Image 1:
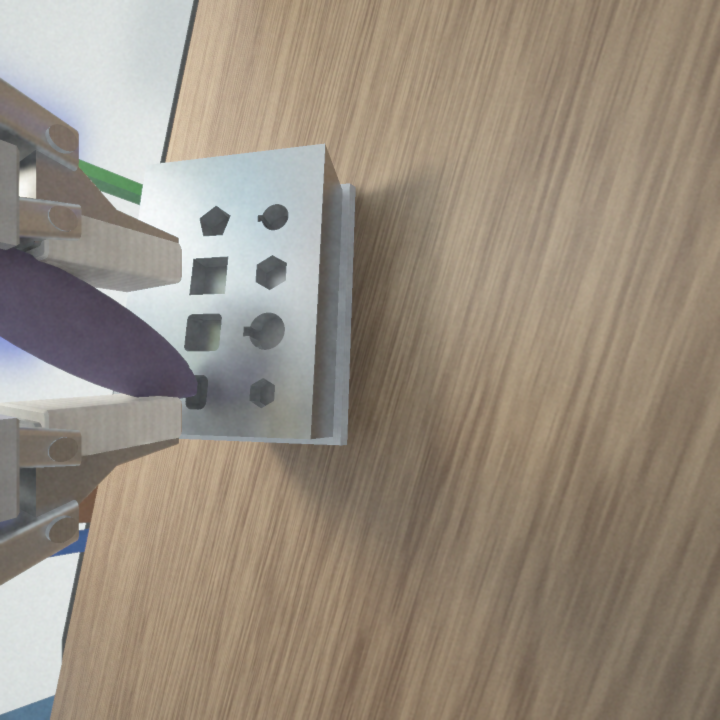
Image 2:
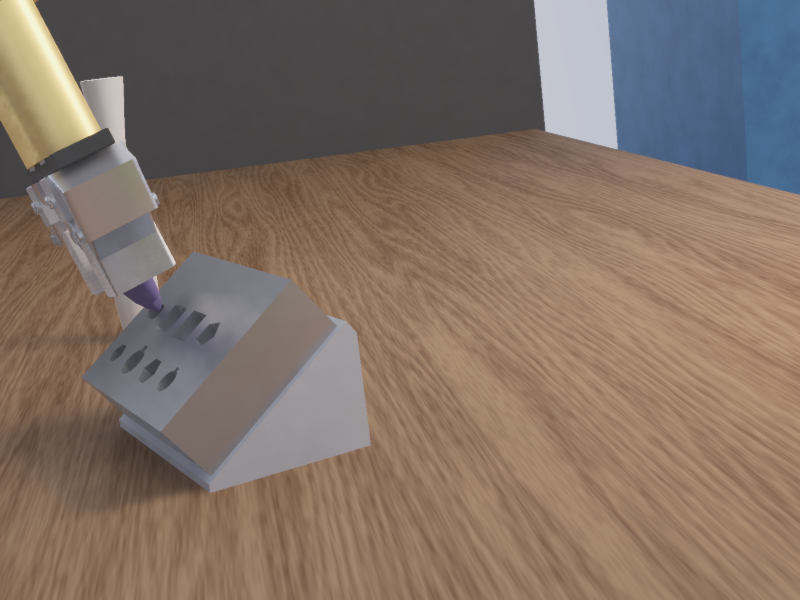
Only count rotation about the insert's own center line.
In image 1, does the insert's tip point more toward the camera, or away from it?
away

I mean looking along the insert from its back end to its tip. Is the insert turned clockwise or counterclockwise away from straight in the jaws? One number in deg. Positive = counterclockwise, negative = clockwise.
+16

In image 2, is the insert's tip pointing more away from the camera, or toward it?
away

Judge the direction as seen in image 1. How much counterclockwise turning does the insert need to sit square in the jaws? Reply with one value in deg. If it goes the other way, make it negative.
-16

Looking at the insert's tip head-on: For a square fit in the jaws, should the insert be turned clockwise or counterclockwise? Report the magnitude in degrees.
counterclockwise, 16 degrees

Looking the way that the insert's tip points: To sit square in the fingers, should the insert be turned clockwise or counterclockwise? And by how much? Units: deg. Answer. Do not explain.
clockwise, 16 degrees
